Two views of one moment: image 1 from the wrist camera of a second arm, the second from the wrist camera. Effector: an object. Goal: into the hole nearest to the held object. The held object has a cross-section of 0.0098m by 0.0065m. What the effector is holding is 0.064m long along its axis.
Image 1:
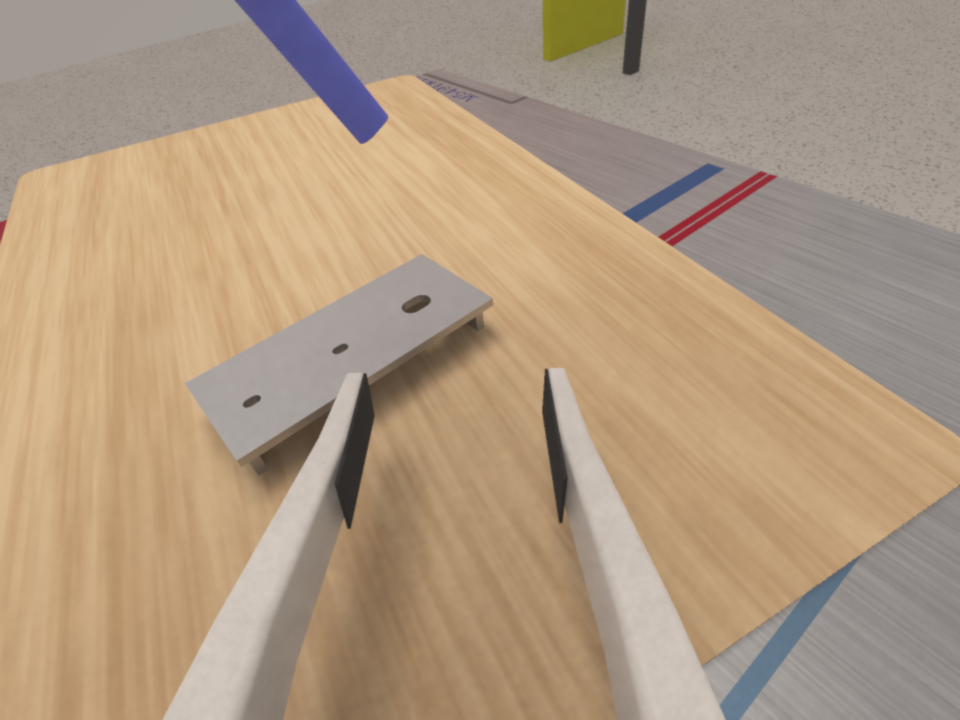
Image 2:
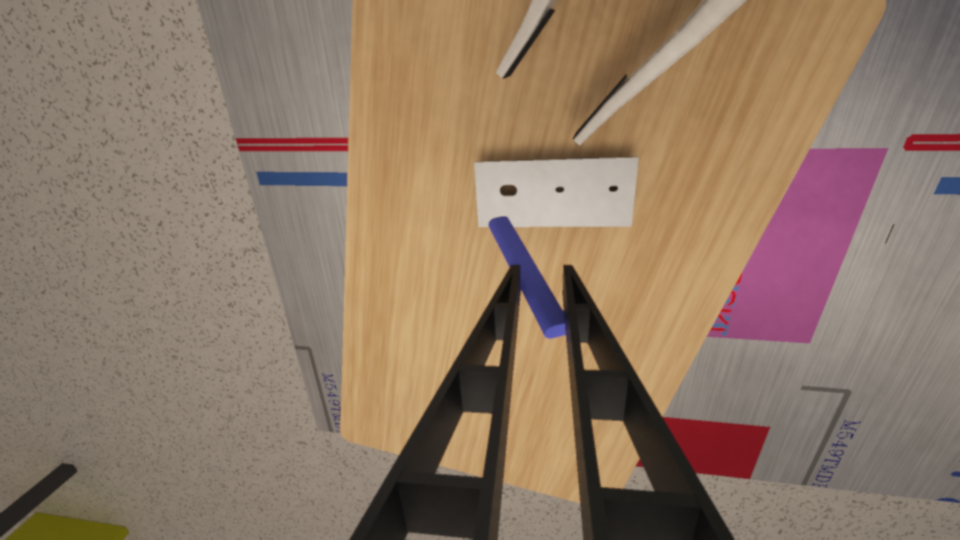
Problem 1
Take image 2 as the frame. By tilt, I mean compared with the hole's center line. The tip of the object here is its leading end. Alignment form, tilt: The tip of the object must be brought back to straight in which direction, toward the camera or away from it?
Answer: The tip must be brought back 7° away from the camera.

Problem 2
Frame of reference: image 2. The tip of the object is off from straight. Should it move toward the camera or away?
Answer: away

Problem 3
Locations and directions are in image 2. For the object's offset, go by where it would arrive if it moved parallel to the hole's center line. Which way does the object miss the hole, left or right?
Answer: right

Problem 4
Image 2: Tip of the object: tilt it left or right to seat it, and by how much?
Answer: Right by 28°

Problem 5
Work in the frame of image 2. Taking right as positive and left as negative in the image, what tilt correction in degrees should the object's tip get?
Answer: 28°

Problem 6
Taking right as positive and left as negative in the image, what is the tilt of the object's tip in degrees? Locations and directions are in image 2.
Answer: -28°

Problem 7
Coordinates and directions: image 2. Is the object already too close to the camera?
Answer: Yes
